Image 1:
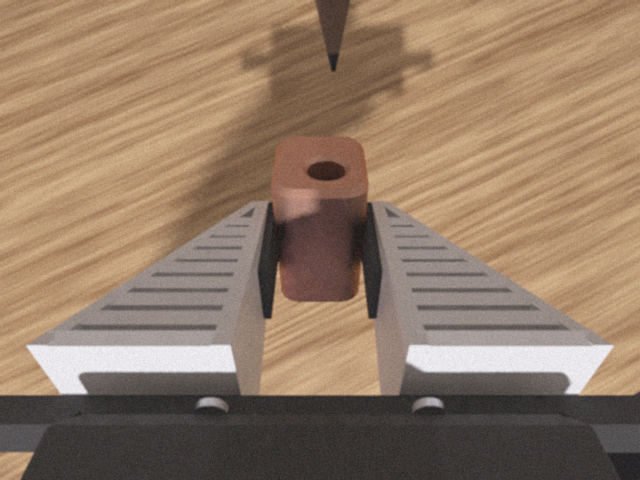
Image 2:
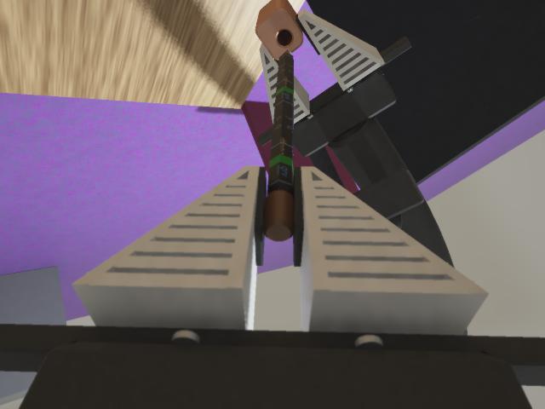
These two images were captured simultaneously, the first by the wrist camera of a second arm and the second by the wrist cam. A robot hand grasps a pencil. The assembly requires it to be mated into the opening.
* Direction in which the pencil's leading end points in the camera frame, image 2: [0.05, -0.67, 0.74]
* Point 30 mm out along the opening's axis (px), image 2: [284, 54]
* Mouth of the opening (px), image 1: [326, 167]
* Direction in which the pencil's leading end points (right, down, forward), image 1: [0.03, 0.73, 0.69]
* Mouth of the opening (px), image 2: [284, 38]
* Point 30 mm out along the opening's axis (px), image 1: [327, 37]
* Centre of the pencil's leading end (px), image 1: [333, 71]
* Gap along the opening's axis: 24 mm
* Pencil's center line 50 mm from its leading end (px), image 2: [285, 87]
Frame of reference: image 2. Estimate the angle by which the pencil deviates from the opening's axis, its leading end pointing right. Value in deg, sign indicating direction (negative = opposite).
1.2
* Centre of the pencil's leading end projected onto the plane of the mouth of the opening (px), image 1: [331, 169]
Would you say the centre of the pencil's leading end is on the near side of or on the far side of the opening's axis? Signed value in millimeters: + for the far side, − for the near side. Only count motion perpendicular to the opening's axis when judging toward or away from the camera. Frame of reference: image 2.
0
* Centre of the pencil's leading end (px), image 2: [287, 50]
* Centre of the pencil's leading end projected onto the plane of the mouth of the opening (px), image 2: [286, 38]
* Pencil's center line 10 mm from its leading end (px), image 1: [332, 18]
